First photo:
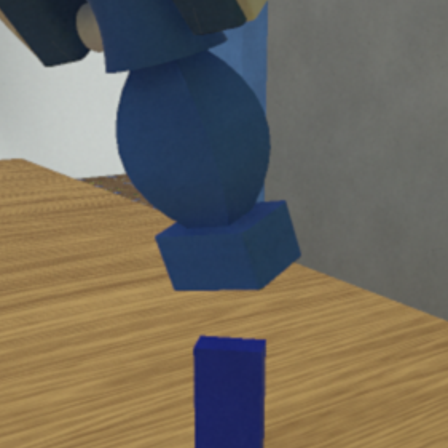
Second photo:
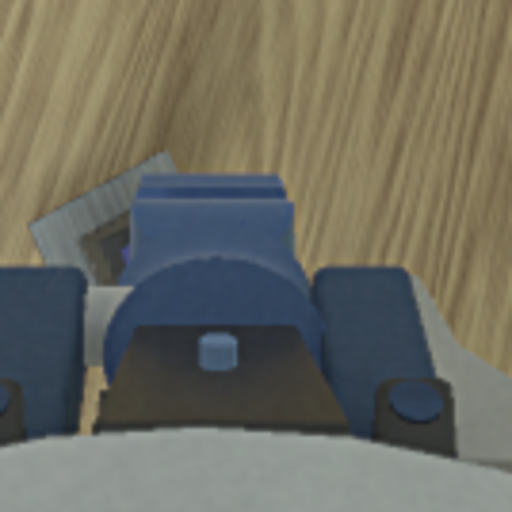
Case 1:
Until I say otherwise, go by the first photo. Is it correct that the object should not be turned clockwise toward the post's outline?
Yes
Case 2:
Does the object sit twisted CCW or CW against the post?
It sits twisted 27° CW.
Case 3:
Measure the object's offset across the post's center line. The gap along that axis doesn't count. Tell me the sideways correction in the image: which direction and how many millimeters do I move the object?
Left, 1.3 mm
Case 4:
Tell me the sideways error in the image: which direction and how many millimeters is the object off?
Right, 1.3 mm
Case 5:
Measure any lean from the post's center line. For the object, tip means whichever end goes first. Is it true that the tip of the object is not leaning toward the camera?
Yes
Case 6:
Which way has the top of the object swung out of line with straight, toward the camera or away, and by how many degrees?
Toward the camera, 3°
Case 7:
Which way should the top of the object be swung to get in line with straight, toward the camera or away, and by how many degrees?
Away from the camera, 3°
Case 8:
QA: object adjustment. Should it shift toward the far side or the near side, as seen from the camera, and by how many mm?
Near side, 4.9 mm
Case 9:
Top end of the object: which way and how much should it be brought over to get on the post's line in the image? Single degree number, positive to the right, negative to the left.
18°
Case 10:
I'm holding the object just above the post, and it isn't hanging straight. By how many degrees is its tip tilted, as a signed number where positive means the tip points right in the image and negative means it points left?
18°
